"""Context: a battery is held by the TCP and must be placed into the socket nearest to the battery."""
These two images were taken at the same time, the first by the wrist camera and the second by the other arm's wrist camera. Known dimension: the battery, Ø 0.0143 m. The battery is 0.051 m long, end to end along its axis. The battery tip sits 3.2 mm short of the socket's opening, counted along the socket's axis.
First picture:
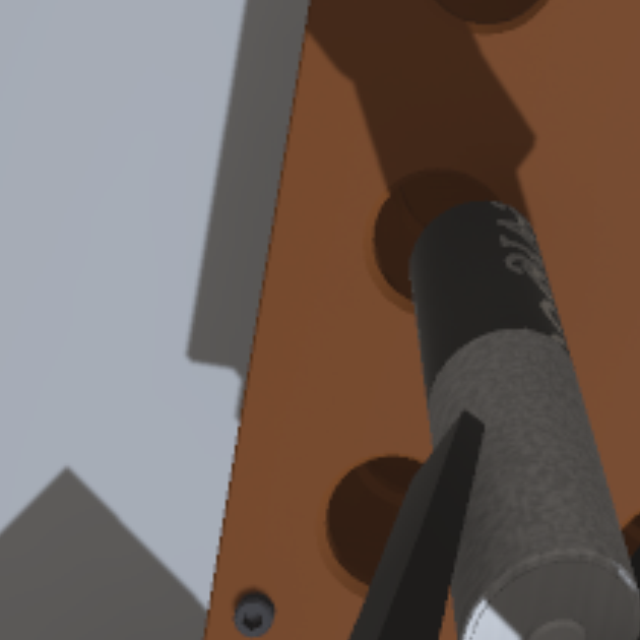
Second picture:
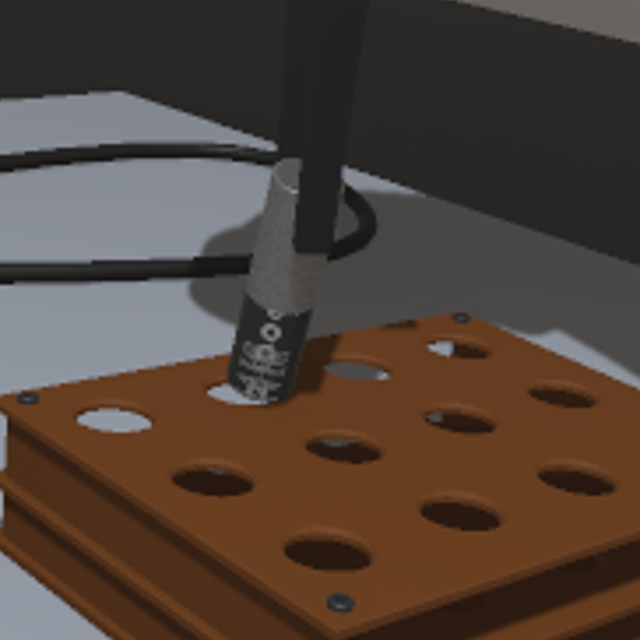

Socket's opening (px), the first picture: [438, 243]
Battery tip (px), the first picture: [474, 258]
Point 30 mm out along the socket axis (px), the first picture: [385, 392]
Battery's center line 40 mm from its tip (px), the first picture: [532, 537]
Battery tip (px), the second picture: [259, 382]
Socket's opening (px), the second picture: [242, 389]
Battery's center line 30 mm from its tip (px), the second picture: [288, 263]
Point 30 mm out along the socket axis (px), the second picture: [256, 253]
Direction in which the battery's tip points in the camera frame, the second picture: [-0.20, 0.75, 0.63]
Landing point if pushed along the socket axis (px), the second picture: [257, 396]
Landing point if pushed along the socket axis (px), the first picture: [478, 245]
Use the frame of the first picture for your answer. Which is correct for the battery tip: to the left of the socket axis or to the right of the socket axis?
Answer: Right
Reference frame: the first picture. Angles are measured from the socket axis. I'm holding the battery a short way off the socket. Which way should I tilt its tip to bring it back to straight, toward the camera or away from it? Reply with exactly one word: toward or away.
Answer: away
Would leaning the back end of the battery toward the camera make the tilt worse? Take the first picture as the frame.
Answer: No
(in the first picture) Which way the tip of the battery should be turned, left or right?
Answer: It should be turned to the right.
